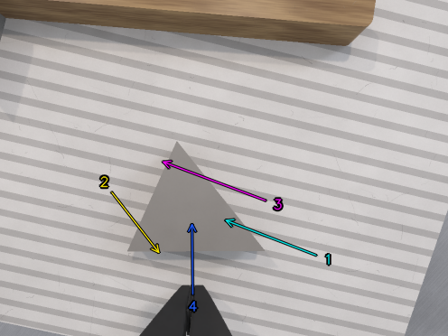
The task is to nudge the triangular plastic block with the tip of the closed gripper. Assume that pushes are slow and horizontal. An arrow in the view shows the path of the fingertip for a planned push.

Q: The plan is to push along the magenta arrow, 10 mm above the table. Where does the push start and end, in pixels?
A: From (265, 200) to (163, 161)

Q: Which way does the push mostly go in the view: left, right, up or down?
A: left

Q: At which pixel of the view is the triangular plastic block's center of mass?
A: (190, 213)

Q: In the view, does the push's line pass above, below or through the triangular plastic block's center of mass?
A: Above it

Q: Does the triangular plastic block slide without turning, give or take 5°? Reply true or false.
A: false
